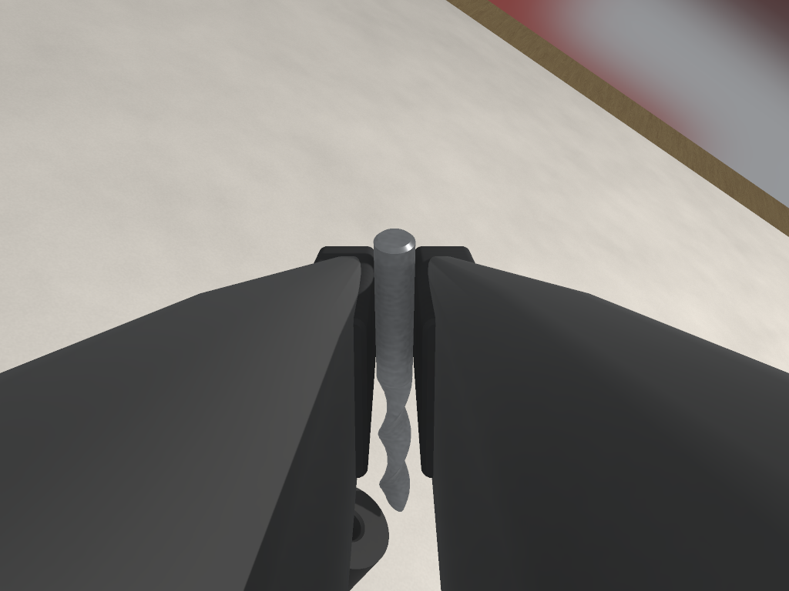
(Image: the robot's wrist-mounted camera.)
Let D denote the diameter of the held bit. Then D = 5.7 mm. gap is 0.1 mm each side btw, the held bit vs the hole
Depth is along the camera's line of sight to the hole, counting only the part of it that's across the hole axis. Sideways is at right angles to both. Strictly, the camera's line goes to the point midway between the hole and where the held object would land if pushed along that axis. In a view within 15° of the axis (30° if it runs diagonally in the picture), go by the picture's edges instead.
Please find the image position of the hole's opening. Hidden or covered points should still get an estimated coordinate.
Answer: [347, 524]

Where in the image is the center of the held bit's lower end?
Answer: [394, 499]

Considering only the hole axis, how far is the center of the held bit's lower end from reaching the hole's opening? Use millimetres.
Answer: 3 mm

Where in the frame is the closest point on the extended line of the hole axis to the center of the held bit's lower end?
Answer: [354, 516]

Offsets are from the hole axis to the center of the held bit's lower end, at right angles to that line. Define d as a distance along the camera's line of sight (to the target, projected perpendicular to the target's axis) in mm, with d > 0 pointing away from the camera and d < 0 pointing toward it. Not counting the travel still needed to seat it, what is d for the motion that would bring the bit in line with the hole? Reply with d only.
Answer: -9

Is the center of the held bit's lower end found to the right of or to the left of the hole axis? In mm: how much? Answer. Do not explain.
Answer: 3 mm right

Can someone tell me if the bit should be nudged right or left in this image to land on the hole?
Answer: It should be nudged left.
